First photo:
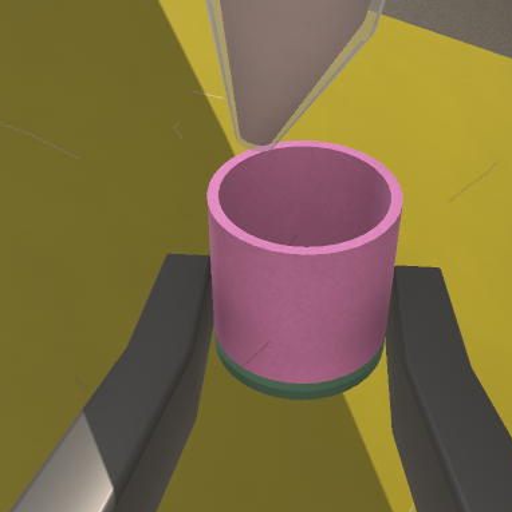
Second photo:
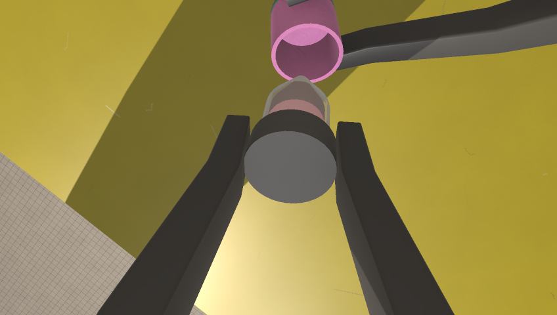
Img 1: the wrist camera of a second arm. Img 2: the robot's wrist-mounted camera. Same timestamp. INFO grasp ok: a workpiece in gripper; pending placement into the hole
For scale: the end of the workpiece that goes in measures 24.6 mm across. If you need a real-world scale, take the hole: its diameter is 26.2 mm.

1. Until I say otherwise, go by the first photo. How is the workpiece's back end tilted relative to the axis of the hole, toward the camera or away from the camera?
away
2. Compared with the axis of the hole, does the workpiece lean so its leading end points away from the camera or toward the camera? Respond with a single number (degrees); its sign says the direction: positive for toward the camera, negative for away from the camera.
2
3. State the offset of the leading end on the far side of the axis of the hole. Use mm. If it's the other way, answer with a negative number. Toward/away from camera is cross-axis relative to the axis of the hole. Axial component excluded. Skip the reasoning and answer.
6.5
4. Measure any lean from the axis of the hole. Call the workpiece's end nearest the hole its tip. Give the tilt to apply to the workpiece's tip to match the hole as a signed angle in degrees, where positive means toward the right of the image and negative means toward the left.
+13°
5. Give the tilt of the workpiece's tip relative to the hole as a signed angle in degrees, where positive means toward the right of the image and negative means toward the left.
-13°
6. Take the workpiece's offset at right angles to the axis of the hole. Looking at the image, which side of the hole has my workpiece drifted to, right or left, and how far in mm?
Left, 7.7 mm
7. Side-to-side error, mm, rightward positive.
-7.7 mm
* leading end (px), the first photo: (255, 140)
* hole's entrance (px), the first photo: (304, 193)
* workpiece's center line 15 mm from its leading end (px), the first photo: (278, 50)
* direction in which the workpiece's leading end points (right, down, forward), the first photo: [-0.22, 0.72, 0.65]
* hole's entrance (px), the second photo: (307, 55)
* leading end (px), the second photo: (301, 82)
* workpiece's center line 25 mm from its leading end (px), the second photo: (296, 113)
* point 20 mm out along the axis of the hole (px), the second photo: (310, 86)
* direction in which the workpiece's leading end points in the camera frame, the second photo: [0.10, -0.61, 0.78]
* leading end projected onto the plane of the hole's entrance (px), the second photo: (300, 74)
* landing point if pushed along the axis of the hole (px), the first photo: (255, 168)
